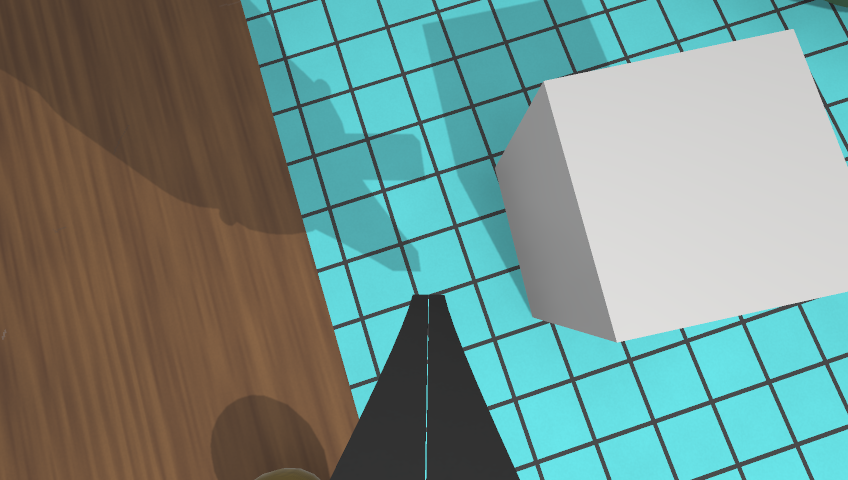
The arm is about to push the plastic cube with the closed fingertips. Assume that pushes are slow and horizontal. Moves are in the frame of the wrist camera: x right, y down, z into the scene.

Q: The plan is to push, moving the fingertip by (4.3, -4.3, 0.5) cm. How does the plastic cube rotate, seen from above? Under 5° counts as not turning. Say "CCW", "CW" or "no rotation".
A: CW

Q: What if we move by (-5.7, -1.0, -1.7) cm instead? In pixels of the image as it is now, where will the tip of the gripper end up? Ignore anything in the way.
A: (219, 273)
